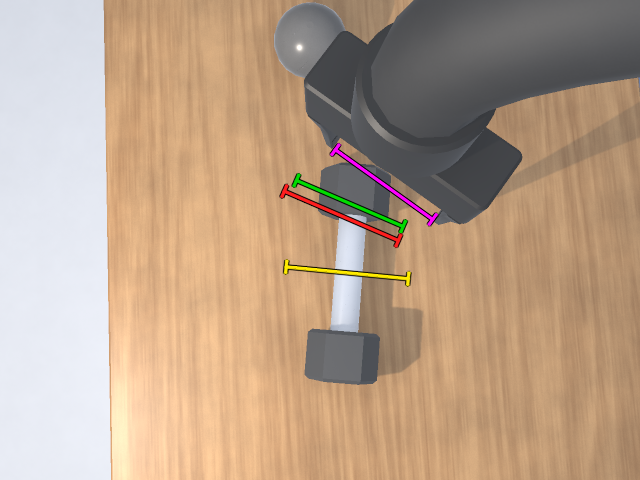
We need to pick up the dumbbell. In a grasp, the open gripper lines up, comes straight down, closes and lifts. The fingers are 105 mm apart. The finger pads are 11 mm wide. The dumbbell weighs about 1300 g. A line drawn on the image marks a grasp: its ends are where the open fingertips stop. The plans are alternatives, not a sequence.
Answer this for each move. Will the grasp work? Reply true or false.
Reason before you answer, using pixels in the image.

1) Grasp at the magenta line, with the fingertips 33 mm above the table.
Open fingertips: (335, 149) and (432, 219)
Way in: clear.
The fingers overlap it by 21 mm from their tips.
They meet a corner or a slope.
That's too steep for friction to hold.
Answer: false

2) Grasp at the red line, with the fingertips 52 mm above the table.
Open fingertips: (284, 191) and (398, 240)
Way in: clear.
The fingers overlap it by 2 mm from their tips.
They meet a corner or a slope.
That's too steep for friction to hold.
Answer: false
